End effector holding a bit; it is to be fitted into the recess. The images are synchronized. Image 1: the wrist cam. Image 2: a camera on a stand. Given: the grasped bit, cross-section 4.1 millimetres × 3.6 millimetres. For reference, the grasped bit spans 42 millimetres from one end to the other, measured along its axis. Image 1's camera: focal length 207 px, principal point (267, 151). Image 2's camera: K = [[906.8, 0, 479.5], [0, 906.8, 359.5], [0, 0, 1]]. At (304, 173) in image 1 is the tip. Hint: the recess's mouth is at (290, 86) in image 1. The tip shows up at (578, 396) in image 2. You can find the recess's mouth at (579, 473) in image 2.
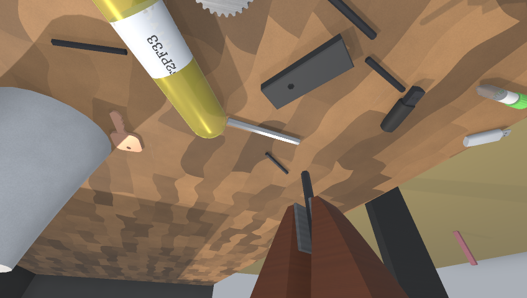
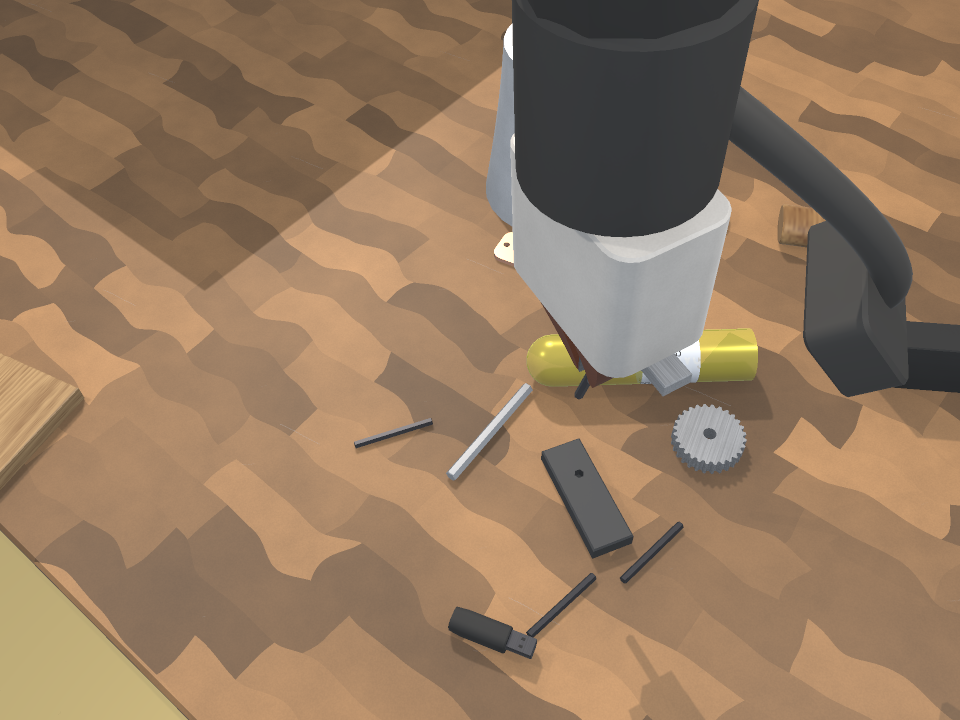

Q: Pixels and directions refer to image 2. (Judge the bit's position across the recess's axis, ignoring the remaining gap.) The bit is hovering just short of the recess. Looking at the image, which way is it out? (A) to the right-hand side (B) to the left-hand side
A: B

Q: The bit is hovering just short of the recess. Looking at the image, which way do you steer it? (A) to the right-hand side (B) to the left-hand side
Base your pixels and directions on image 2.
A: A

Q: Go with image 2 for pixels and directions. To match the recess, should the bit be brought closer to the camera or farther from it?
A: Farther

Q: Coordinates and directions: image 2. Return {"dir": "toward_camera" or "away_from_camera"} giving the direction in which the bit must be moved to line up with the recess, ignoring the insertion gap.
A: {"dir": "away_from_camera"}

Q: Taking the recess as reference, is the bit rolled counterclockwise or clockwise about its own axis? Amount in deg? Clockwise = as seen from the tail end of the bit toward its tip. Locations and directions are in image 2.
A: Hard to tell from this view: somewhere between 12° clockwise and 21° counterclockwise. A closer look or another angle would help.
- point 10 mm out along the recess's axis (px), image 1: (292, 95)
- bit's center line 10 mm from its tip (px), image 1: (307, 187)
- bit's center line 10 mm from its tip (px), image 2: (585, 383)
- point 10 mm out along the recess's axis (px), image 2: (580, 463)
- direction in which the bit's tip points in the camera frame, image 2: [-0.22, 0.57, 0.79]
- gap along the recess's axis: 68.9 mm
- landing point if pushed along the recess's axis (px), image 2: (568, 476)
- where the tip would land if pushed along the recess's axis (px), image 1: (294, 92)

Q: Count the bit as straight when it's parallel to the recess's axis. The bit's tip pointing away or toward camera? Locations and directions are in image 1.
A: away

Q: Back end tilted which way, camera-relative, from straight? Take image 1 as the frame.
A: Toward the camera.
